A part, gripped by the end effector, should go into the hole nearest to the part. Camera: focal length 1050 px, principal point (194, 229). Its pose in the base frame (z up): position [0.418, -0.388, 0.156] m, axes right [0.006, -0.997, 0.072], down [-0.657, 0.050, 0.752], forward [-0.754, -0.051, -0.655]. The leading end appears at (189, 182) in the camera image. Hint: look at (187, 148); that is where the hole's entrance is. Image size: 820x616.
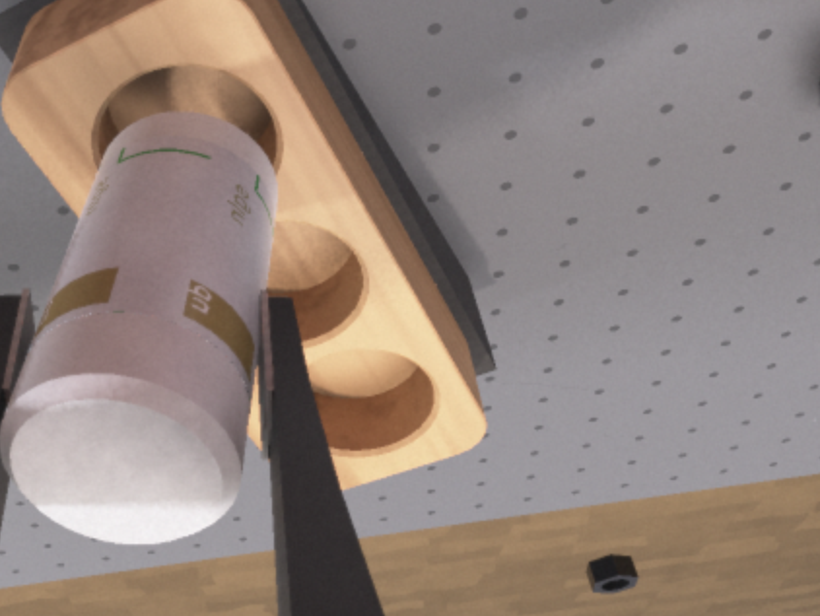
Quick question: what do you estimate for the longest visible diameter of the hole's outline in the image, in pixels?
180 px
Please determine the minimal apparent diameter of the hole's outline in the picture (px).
150 px
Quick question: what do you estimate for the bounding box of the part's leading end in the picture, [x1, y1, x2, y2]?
[114, 116, 266, 244]
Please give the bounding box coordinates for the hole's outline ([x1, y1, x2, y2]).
[97, 69, 277, 219]
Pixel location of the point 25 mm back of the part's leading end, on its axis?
(165, 277)
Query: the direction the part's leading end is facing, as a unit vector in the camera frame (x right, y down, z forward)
[0.14, -0.59, 0.79]
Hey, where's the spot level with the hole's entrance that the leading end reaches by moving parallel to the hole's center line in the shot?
(191, 157)
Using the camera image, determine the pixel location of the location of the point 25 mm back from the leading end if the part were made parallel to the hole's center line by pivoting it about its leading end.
(183, 281)
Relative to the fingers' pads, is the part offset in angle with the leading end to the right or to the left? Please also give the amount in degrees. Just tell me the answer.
right, 7.3 degrees
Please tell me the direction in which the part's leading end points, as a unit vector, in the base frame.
[-0.21, -0.21, -0.96]
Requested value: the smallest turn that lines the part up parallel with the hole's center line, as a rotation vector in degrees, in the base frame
[6, -1, -1]
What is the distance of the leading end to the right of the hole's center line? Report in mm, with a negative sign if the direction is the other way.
0.8
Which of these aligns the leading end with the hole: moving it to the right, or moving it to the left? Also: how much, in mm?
left, 0.8 mm
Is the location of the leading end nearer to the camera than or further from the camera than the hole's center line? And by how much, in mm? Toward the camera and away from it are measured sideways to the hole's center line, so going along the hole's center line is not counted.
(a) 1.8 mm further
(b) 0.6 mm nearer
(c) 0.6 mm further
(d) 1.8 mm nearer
a
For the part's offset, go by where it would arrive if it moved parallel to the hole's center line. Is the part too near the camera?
No
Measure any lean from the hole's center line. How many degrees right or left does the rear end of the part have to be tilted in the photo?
5.9° right.
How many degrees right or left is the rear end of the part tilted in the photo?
5.9° left.
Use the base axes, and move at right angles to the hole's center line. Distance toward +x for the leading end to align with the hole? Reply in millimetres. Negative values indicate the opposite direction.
1.8
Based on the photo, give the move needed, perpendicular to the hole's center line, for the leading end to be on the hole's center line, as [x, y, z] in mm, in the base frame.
[1.8, 0.7, -0.4]
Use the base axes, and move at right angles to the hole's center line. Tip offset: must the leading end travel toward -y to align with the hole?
no
